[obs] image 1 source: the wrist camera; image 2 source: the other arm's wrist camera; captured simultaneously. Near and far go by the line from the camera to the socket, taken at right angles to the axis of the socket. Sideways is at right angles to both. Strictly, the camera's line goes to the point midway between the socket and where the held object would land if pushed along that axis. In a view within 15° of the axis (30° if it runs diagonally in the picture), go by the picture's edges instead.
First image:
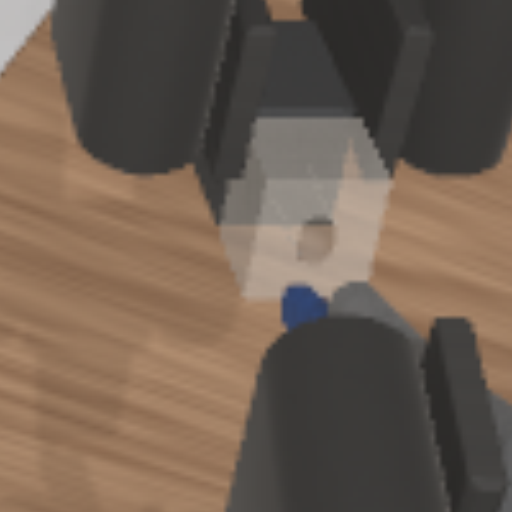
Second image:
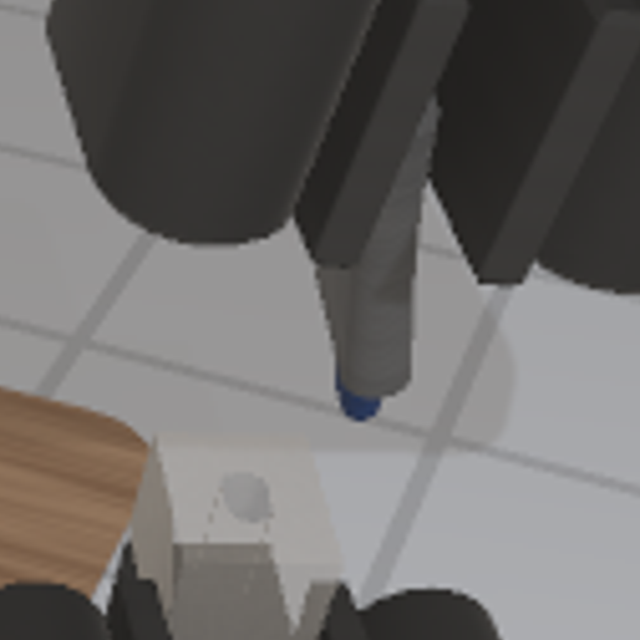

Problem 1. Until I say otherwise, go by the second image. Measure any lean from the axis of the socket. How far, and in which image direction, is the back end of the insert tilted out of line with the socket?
8° to the left

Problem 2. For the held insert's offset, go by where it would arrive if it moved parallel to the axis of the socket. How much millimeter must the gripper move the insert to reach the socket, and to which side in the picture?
4.0 mm to the left

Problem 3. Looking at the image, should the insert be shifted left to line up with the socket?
Yes

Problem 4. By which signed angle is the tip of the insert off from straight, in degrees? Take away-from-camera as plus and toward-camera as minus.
+15°

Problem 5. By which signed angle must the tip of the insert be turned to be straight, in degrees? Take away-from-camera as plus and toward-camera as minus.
-15°

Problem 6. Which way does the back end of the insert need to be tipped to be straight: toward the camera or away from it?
The back end needs to be tipped away from the camera.
